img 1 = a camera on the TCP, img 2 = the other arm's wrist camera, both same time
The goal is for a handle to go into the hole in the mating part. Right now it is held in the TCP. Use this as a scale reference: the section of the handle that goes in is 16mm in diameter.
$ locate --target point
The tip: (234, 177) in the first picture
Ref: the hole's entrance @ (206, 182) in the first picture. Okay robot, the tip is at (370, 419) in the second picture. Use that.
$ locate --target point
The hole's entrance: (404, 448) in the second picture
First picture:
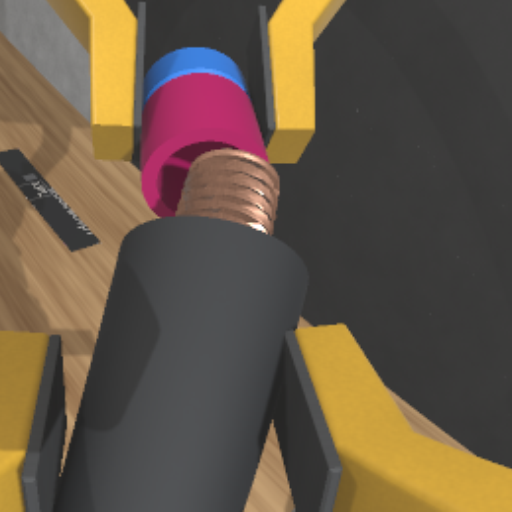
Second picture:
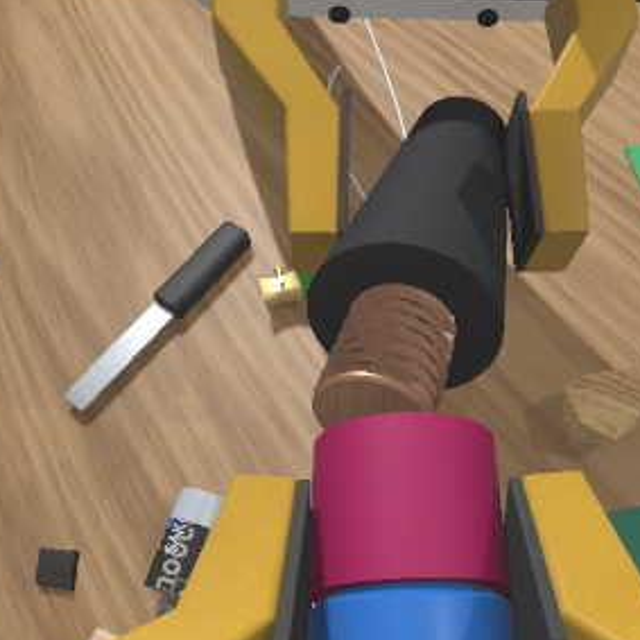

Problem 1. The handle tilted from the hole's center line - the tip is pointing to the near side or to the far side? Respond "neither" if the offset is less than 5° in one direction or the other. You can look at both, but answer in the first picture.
near side
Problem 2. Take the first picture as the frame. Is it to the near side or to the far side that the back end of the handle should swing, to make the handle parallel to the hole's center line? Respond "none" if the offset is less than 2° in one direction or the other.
near side
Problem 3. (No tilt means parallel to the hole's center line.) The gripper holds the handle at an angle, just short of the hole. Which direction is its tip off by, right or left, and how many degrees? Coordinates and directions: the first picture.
Right, 18 degrees
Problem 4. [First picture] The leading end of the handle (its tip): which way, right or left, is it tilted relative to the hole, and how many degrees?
Right, 18°
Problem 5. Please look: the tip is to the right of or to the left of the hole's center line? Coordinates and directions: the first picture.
right
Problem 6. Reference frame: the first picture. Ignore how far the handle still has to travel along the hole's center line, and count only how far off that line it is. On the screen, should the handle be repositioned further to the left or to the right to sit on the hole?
It should be repositioned further to the left.
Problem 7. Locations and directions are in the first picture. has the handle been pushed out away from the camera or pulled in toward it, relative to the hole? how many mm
pulled in toward the camera, 2.1 mm
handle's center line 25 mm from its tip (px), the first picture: (204, 304)
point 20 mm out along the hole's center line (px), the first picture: (217, 259)
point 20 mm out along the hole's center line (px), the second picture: (399, 318)
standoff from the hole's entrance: 2.9 mm
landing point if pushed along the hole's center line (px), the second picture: (370, 439)
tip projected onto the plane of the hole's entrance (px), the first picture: (232, 167)
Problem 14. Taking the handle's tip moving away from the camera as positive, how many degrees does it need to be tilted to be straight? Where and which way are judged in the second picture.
17°
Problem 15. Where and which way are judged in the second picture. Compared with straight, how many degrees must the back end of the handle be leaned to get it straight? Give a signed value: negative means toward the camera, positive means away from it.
-17°
